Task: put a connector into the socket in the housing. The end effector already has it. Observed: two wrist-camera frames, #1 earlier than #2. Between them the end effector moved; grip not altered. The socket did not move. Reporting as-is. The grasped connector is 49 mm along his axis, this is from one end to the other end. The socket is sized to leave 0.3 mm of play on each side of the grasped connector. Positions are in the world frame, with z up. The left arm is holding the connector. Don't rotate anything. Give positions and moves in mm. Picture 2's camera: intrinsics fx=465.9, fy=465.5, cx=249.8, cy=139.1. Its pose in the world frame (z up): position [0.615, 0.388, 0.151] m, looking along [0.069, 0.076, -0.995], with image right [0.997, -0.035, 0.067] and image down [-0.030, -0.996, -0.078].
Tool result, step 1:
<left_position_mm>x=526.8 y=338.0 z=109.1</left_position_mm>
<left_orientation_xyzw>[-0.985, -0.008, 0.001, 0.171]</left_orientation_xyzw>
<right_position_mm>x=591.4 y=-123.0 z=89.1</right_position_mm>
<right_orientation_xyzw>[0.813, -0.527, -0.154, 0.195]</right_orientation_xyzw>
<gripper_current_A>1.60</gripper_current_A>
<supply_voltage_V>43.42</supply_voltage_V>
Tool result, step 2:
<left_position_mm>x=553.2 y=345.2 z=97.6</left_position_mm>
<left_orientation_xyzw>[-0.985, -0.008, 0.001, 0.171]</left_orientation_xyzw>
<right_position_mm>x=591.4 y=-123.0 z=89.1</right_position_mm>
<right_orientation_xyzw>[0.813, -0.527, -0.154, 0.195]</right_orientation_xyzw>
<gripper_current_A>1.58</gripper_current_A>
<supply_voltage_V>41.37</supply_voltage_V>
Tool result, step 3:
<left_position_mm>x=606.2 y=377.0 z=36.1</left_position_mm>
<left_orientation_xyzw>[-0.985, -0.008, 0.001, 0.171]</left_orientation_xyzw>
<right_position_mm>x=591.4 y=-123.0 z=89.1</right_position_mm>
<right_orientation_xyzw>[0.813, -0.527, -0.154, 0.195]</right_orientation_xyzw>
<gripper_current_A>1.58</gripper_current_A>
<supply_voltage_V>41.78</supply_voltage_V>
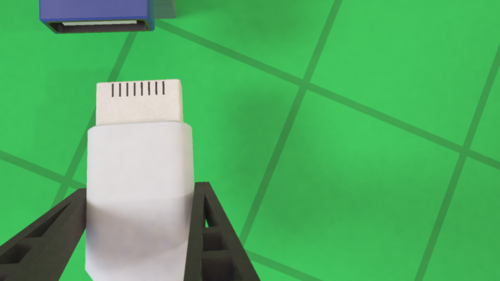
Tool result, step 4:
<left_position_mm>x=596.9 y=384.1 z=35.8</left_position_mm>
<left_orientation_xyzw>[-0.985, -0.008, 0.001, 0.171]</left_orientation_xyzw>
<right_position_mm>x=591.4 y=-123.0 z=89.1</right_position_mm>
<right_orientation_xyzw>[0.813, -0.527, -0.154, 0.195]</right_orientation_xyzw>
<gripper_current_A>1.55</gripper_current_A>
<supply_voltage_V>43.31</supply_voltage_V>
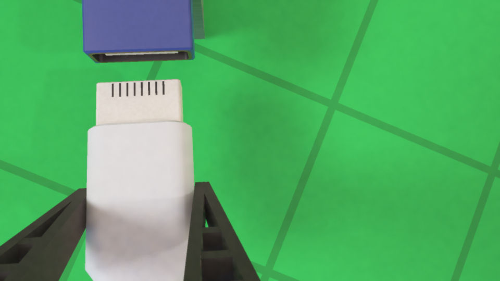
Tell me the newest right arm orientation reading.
[0.813, -0.527, -0.154, 0.195]
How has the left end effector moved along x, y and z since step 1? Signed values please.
x=70.1 y=46.1 z=-73.3
